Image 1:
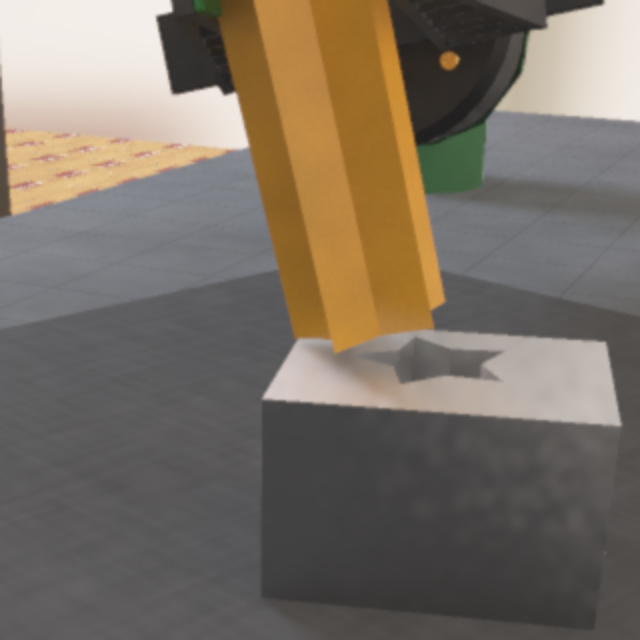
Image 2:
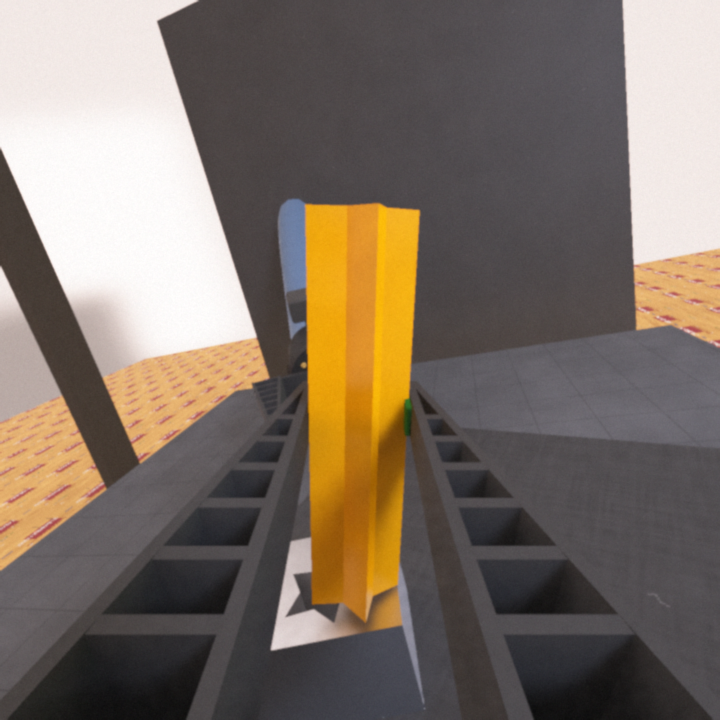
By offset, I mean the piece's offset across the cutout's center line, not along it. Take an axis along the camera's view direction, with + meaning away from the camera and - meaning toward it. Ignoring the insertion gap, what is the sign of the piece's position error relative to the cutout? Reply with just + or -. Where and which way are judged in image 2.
-
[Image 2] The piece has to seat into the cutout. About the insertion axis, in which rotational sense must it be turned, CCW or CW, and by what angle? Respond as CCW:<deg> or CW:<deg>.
CCW:2
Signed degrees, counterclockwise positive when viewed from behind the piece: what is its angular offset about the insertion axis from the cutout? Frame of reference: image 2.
-2
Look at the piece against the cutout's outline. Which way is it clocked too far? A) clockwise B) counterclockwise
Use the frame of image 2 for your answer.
A
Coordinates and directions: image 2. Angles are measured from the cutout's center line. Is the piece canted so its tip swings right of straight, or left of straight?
Left
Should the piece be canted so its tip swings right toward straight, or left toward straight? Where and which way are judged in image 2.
Right
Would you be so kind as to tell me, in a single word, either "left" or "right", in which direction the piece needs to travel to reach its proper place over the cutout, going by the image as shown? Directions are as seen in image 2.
left
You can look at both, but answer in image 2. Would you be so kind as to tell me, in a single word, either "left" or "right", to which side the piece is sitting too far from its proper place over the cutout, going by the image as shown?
right
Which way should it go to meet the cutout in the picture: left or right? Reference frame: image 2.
Left
